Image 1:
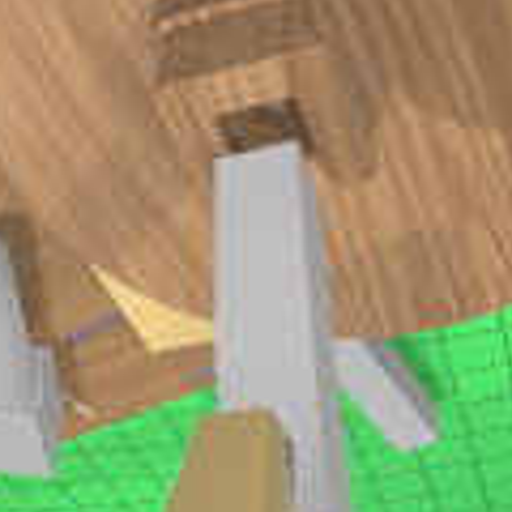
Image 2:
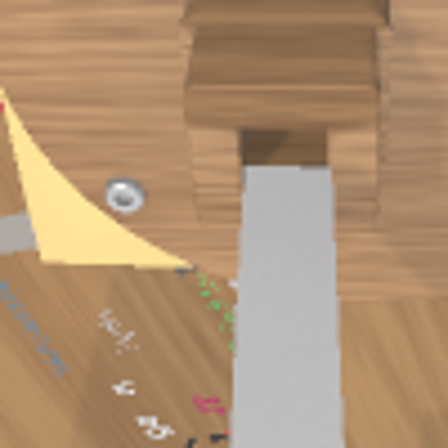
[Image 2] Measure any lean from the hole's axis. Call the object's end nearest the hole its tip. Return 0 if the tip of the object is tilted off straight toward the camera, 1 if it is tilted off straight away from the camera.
1
